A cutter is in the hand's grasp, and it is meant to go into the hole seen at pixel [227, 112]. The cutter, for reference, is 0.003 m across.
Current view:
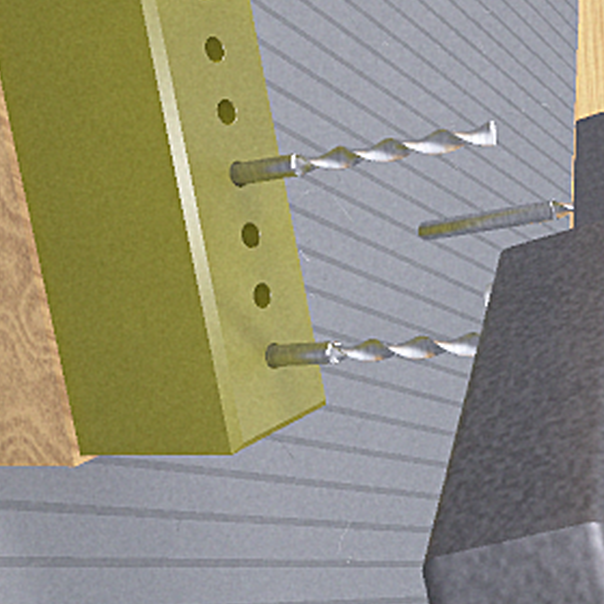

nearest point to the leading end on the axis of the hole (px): (284, 100)
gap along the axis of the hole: 10 mm
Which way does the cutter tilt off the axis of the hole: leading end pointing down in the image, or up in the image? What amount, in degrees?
2° down
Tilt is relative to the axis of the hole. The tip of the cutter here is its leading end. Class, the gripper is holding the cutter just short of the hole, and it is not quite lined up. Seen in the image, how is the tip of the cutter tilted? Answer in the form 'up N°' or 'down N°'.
down 2°
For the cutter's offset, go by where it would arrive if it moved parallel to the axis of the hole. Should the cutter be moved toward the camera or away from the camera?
toward the camera
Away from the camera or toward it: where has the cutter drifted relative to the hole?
Away from it
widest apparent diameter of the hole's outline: 26 px
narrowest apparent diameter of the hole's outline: 18 px
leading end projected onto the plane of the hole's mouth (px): (371, 237)
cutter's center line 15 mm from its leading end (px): (504, 218)
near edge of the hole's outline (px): (218, 112)
